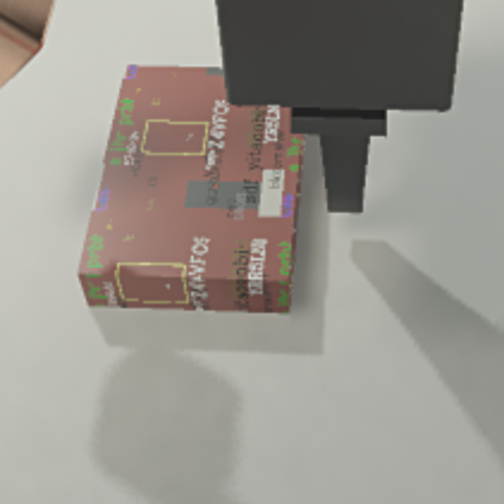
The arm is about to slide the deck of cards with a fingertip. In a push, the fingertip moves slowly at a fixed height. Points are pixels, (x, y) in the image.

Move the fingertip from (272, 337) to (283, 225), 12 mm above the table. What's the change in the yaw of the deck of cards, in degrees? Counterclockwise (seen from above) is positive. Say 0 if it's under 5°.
16
